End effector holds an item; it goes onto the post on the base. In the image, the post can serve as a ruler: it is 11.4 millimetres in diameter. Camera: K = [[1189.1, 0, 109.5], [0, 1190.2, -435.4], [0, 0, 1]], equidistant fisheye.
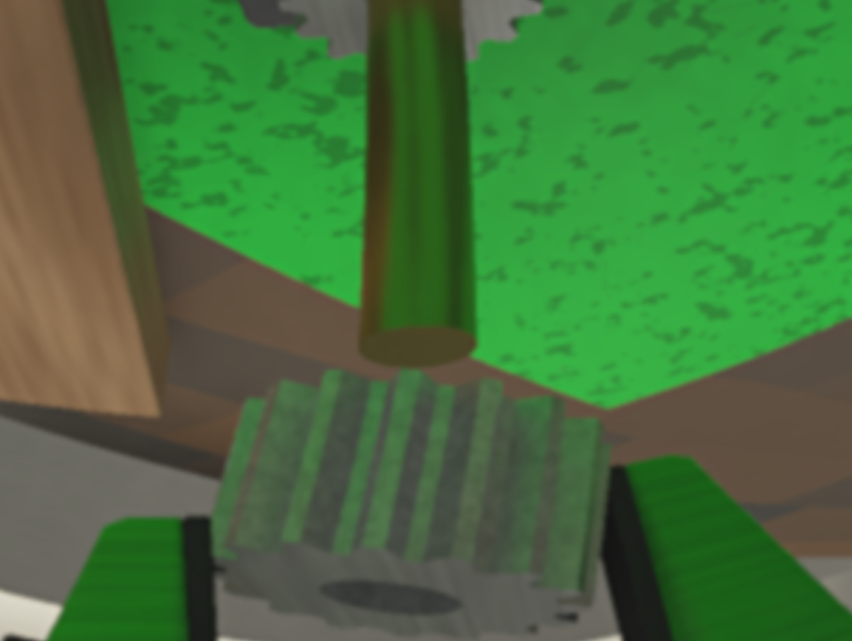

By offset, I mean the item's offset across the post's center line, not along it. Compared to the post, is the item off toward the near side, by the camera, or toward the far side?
Toward the near side, 4.7 mm.

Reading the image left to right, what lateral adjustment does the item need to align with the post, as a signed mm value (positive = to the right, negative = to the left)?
-0.8 mm

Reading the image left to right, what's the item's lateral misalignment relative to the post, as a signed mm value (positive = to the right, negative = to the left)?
+0.8 mm

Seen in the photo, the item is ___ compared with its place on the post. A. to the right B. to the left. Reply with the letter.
A

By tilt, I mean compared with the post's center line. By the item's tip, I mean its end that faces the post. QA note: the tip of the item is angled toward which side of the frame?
Right

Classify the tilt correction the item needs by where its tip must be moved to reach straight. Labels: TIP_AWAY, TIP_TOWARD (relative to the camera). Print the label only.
TIP_TOWARD

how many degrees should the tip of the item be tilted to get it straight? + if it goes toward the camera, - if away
+4°

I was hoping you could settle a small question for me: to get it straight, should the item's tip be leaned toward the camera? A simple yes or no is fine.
Yes
